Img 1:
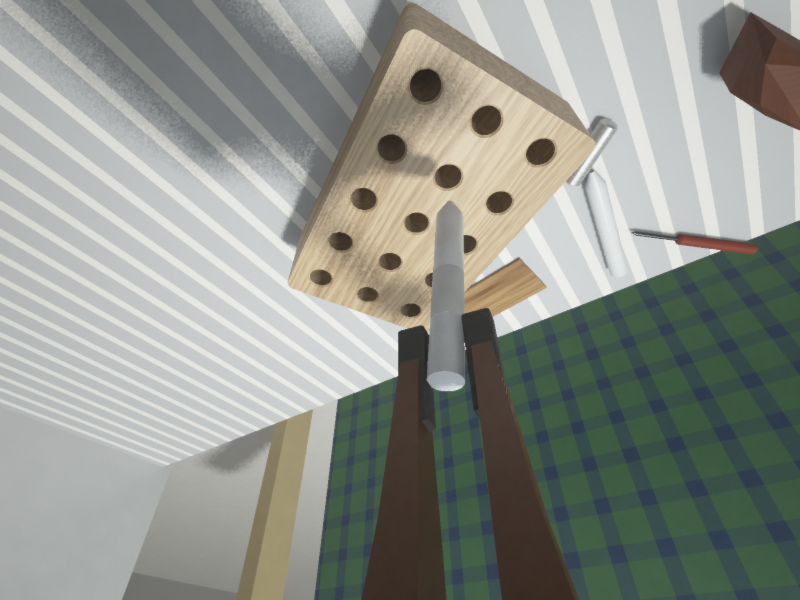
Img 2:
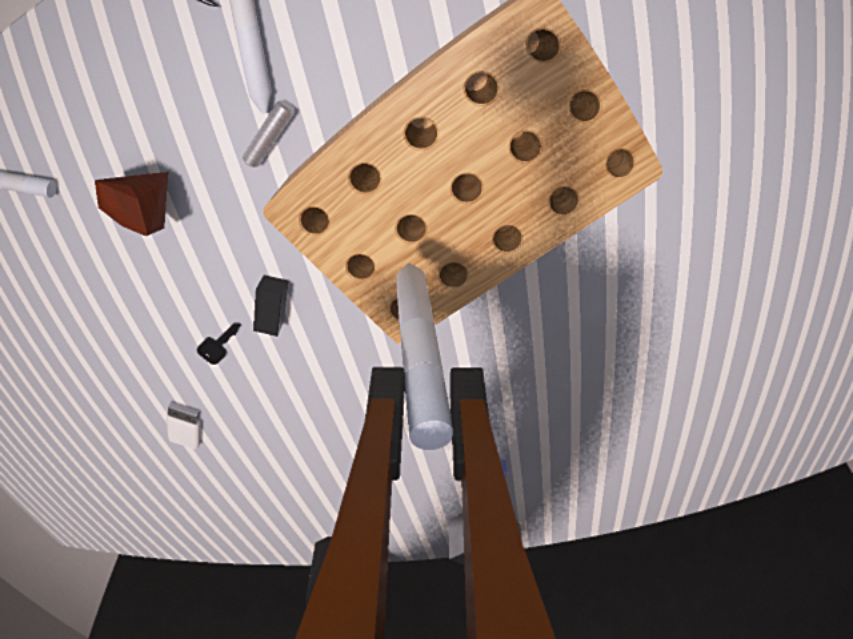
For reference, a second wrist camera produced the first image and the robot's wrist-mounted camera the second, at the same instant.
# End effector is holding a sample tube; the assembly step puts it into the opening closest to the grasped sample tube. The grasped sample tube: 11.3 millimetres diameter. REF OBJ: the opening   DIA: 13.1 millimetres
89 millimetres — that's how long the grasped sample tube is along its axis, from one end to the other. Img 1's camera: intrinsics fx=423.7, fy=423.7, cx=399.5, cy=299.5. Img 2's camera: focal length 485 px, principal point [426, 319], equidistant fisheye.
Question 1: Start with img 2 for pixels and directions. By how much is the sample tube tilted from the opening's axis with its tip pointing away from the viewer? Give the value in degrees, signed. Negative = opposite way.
+1

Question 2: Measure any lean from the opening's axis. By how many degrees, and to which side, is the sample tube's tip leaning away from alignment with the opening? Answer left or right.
6 degrees, left

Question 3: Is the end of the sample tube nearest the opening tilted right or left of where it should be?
left

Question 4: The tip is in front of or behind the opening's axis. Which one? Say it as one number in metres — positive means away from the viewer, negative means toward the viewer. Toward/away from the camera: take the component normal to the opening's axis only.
+0.0038

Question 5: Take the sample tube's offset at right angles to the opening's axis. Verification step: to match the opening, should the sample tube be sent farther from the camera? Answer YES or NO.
NO
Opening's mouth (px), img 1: [448, 177]
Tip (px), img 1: [450, 203]
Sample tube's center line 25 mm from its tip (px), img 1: [449, 240]
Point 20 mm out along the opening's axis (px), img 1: [451, 200]
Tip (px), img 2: [409, 266]
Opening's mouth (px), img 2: [411, 229]
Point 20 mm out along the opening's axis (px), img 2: [409, 249]
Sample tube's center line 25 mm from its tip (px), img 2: [413, 299]
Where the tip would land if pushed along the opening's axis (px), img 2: [411, 237]
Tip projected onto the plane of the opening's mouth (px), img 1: [445, 171]
